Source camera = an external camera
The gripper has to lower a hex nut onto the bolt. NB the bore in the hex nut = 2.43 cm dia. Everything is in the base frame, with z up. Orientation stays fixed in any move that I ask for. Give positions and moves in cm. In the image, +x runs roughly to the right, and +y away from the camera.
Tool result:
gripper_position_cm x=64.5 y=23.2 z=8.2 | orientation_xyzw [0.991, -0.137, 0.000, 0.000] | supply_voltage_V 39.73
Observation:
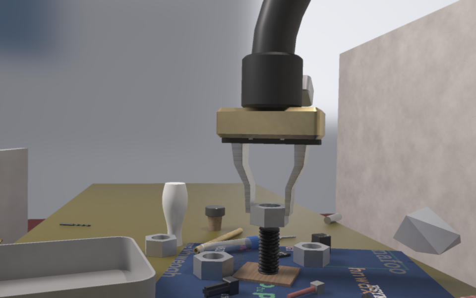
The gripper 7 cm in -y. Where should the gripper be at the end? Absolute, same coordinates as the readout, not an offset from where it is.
x=64.5 y=16.2 z=8.2

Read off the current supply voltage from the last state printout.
39.73 V
